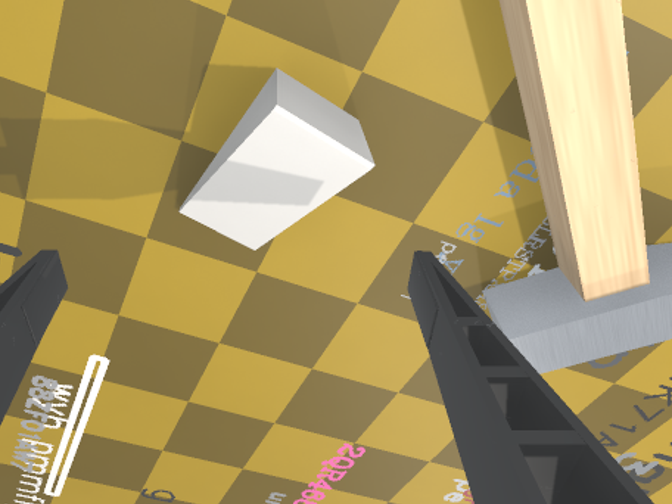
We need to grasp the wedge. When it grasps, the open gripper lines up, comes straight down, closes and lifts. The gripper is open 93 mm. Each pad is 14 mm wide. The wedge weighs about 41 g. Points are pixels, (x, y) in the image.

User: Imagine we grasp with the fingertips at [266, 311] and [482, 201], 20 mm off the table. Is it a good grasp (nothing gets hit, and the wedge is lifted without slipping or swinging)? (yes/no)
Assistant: no
